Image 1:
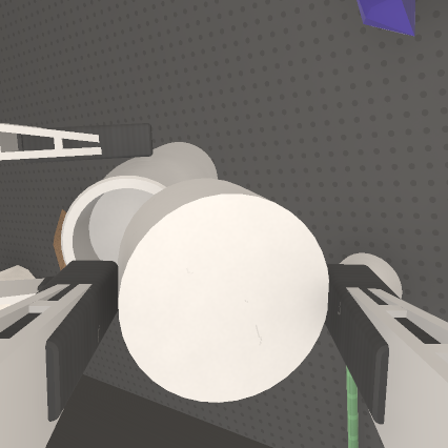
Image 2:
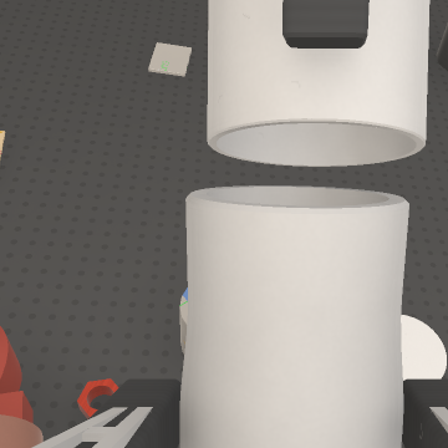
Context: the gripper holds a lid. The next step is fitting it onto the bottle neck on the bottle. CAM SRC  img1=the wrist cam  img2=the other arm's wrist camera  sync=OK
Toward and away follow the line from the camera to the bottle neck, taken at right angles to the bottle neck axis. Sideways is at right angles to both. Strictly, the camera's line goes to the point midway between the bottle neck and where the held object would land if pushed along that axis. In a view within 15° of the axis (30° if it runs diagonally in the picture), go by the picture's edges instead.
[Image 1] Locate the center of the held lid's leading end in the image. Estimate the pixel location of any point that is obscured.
[203, 261]

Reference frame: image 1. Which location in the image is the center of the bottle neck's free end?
[129, 244]

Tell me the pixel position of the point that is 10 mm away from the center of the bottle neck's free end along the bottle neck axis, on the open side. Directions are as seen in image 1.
[120, 255]

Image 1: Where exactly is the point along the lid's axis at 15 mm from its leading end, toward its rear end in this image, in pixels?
[216, 280]

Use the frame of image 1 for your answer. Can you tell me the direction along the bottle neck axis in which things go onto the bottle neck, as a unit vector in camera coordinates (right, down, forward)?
[0.00, -0.16, 0.99]

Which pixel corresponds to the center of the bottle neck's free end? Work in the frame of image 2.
[297, 194]

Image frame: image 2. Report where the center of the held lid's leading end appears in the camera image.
[315, 147]

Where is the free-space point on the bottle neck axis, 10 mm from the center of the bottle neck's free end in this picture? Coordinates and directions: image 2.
[299, 126]

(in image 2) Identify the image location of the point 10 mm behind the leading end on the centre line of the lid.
[316, 91]

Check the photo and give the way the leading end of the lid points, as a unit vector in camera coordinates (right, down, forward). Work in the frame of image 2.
[-0.02, 1.00, 0.05]

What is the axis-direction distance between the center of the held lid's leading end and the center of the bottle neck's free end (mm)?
6.6 mm

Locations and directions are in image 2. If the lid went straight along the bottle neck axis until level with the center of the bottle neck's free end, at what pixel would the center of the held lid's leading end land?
[314, 185]

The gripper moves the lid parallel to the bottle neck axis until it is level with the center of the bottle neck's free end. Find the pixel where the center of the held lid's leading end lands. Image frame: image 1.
[204, 253]

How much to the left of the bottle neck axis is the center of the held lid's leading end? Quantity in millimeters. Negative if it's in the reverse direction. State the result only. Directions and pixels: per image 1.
-17.7

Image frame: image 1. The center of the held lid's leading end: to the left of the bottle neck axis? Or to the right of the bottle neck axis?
Right

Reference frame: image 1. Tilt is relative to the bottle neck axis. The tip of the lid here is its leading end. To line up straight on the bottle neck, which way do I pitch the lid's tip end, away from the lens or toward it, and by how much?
Toward the lens, 7°

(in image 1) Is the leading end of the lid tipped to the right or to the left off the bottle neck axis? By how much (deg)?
Left, 11°

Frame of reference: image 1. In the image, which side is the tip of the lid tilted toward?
Left
